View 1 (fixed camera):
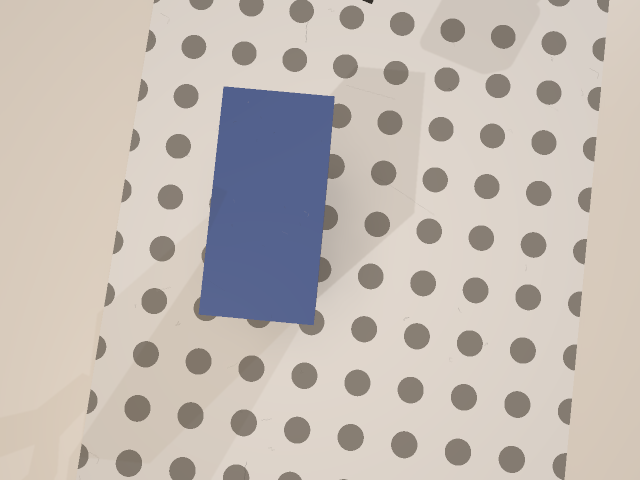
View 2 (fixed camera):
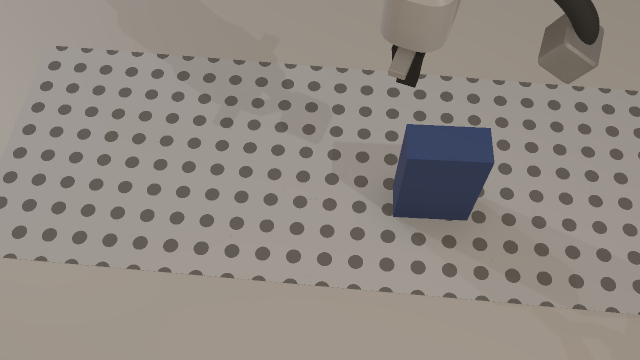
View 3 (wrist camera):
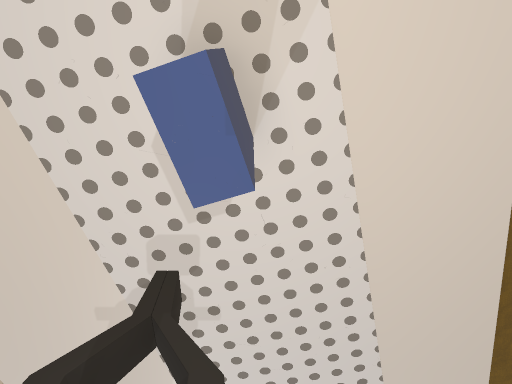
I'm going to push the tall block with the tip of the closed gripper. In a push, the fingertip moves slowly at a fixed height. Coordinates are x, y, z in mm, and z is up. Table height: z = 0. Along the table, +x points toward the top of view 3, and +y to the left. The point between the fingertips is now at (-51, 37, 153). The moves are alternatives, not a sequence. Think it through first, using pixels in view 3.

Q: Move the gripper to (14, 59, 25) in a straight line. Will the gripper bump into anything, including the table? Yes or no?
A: Path of the gripper's tip: (169, 286) to (170, 80)
Height above the table: 153 mm to 25 mm
After 58 mm, a finger hits the tall block at (172, 161).
Answer: Yes

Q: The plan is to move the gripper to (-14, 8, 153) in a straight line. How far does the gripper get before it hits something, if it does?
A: Path of the gripper's tip: (169, 286) to (240, 201)
Height above the table: 153 mm to 153 mm
Nothing is in the way.
Answer: All the way
